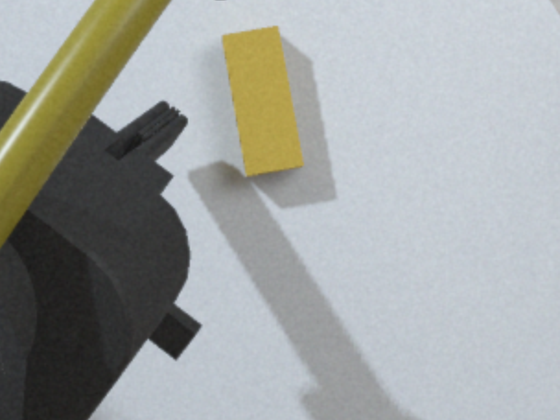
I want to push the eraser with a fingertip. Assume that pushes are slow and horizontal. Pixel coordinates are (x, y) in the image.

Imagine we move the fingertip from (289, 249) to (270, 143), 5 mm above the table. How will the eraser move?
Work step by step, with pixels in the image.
In the image, it goes mostly up.
The center of mass is at (262, 101).
The push's line passes through the center of mass.
Pushing up, through the center of mass, slides it with almost no turn.
Answer: It slides along with almost no turn.
